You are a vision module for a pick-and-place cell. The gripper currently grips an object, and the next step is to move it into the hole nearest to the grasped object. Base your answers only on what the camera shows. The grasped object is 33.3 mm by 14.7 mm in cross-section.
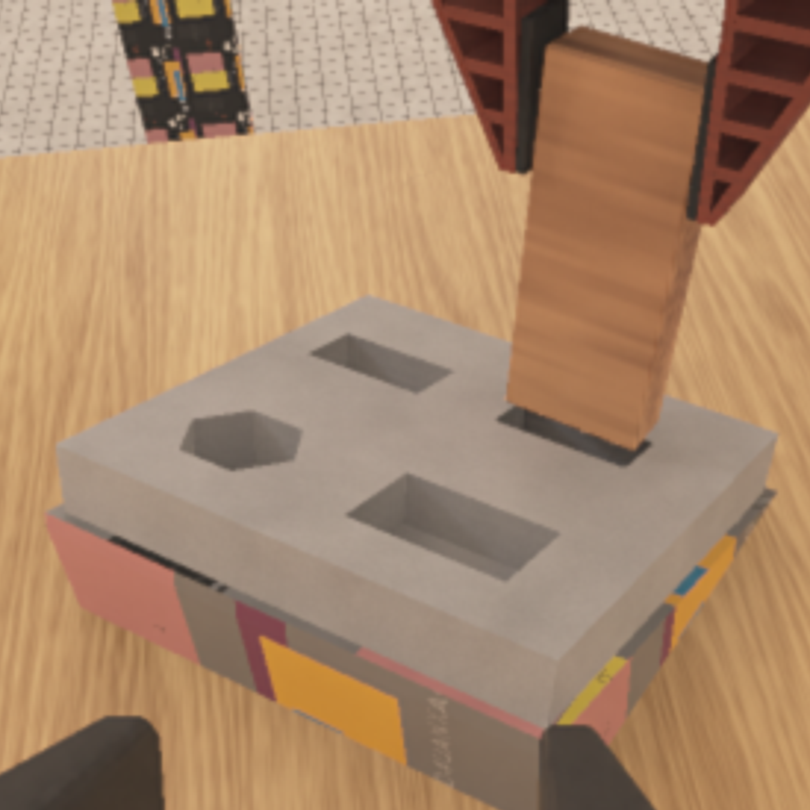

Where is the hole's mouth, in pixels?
[573, 431]
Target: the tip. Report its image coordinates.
[581, 413]
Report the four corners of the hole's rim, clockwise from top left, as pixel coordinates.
[493, 420], [526, 397], [654, 443], [625, 468]
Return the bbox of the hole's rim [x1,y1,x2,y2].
[493, 397, 654, 468]
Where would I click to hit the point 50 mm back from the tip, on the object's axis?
[616, 202]
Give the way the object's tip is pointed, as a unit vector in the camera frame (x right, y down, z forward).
[-0.10, 0.68, 0.72]
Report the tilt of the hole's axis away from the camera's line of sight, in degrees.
64 deg
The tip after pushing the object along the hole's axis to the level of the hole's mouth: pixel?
[579, 427]
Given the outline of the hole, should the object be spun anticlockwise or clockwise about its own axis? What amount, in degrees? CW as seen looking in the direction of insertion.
clockwise, 3 deg
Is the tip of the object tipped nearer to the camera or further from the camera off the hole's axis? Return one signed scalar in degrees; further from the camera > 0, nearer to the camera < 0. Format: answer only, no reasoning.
7
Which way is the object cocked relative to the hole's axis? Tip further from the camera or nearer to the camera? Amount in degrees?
further, 7 deg
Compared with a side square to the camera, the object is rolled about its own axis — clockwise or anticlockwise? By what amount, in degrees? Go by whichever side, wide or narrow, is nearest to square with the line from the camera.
clockwise, 20 deg
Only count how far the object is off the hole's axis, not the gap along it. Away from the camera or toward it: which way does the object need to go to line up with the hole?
toward
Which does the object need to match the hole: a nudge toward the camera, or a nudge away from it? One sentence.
It needs a nudge toward the camera.
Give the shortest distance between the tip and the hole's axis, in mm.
3 mm
